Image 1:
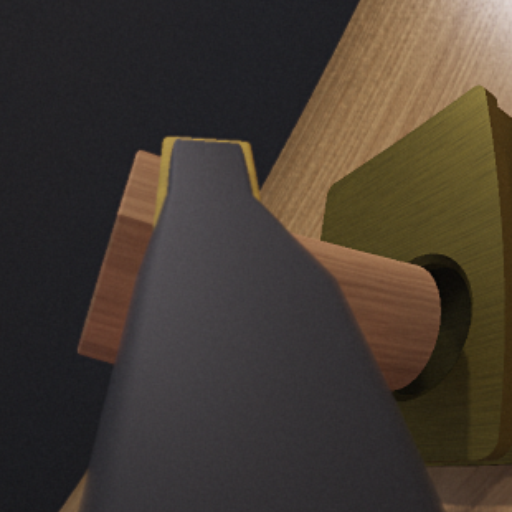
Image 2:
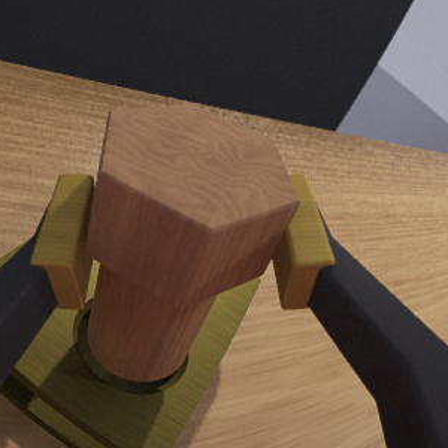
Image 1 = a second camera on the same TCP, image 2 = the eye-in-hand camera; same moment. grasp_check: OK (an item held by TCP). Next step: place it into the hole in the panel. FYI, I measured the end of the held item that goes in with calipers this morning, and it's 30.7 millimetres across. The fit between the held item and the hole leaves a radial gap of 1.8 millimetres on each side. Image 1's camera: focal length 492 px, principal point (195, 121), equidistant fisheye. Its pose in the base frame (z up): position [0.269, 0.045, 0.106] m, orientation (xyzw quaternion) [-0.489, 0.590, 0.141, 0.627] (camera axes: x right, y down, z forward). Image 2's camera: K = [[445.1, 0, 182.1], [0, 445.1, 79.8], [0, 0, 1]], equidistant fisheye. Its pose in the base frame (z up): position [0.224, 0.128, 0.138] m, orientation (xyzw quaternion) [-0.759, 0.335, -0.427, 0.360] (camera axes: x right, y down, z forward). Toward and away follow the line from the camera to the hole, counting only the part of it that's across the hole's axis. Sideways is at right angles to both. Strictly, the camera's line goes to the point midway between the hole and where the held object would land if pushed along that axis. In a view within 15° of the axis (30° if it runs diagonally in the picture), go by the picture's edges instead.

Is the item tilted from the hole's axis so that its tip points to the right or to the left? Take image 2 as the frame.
right

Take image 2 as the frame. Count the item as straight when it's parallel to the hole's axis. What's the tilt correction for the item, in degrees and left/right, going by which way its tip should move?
9.3° left

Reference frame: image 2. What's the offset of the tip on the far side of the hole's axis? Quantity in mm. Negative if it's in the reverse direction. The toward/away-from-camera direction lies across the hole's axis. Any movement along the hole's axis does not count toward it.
-1.9

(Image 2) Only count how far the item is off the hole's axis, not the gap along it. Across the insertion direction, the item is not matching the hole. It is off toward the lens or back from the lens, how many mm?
Toward the lens, 1.9 mm.
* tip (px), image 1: (399, 327)
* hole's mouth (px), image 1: (412, 326)
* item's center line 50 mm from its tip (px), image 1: (198, 282)
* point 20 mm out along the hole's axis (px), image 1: (352, 304)
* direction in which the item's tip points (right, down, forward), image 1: [0.95, 0.31, 0.09]
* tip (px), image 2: (138, 338)
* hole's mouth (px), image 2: (132, 340)
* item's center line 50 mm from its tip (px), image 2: (176, 224)
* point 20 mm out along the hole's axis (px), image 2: (156, 308)
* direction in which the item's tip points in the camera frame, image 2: [-0.24, 0.89, 0.40]
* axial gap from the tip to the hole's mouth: 5.4 mm
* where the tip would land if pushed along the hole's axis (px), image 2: (132, 345)
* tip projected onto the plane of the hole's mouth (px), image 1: (414, 332)

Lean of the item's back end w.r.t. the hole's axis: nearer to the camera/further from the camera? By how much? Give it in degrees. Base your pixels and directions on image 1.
further, 6.6 degrees

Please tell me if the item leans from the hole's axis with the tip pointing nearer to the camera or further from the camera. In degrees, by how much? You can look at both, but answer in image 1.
nearer, 6.6 degrees
